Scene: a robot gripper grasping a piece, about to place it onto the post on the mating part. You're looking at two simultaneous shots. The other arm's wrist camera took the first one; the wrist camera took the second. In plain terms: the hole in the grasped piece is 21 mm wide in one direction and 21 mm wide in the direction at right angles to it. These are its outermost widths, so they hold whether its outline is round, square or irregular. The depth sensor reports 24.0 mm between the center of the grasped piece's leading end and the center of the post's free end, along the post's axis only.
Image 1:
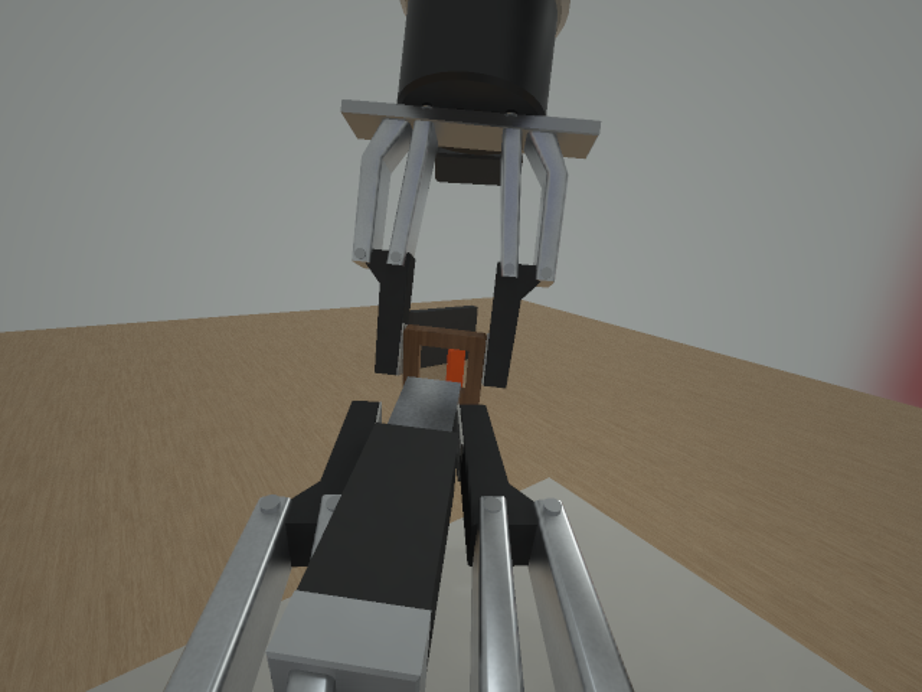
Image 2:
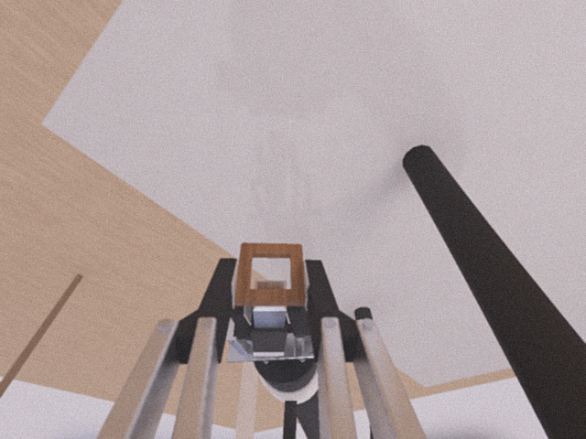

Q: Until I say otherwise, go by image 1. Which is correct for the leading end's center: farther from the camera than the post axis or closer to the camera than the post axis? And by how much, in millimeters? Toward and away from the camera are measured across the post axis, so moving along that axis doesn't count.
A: 0 mm
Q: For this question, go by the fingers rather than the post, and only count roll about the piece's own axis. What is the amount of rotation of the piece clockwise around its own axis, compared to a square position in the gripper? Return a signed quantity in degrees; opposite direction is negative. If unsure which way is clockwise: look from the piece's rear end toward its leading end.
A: 0
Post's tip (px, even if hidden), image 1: (433, 400)
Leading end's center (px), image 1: (442, 369)
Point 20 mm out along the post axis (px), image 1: (441, 374)
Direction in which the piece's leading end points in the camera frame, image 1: [-0.10, 0.43, -0.90]
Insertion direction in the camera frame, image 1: [-0.10, 0.43, -0.90]
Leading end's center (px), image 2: (270, 274)
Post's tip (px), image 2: (270, 293)
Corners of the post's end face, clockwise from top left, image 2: (257, 281), (283, 281), (284, 307), (255, 306)
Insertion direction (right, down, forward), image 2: [-0.08, 0.64, 0.77]
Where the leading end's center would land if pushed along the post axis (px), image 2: (270, 293)
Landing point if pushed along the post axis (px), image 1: (433, 400)
